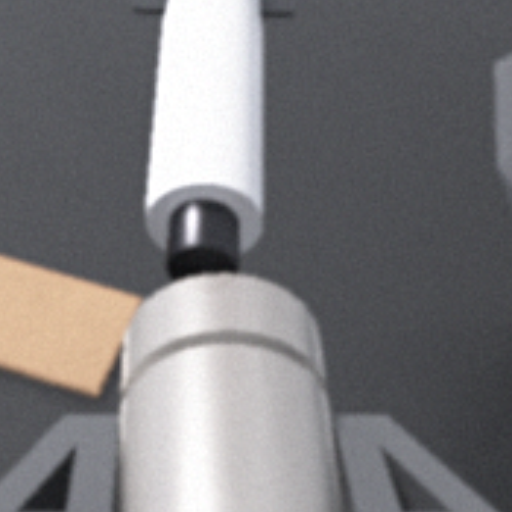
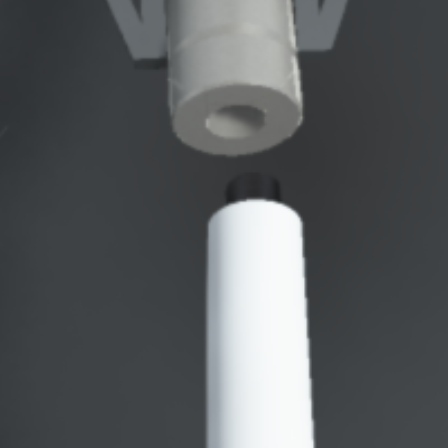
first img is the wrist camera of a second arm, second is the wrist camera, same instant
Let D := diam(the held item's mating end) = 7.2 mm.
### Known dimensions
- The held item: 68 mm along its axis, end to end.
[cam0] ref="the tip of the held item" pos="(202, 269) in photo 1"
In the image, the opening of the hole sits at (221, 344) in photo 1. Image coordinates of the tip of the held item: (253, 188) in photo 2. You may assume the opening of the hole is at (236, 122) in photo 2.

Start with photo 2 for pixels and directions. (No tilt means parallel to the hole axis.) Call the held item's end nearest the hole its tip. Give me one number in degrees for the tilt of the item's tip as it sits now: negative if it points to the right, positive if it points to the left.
-2°
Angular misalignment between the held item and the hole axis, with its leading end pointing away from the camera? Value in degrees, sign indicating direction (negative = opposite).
+8
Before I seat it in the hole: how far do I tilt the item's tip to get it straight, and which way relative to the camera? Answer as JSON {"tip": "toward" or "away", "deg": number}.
{"tip": "toward", "deg": 8}
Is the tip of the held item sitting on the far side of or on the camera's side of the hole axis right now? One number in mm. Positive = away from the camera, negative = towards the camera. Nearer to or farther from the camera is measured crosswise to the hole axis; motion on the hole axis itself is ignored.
0.0
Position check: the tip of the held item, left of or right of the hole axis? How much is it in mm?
1.5 mm right
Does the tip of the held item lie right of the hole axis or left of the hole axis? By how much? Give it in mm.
1.5 mm right
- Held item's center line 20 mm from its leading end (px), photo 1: (208, 131)
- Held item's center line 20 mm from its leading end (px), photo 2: (257, 324)
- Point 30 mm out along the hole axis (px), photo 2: (251, 334)
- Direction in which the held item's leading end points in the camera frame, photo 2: [0.00, -0.89, 0.45]
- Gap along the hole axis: 10.1 mm
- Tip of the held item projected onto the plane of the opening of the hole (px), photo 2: (248, 120)
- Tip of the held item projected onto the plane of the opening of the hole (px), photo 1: (204, 343)
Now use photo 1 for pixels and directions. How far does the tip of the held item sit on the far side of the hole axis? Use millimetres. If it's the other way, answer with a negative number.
-0.2
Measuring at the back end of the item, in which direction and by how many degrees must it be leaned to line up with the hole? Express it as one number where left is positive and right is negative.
+3°
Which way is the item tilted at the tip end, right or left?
Left
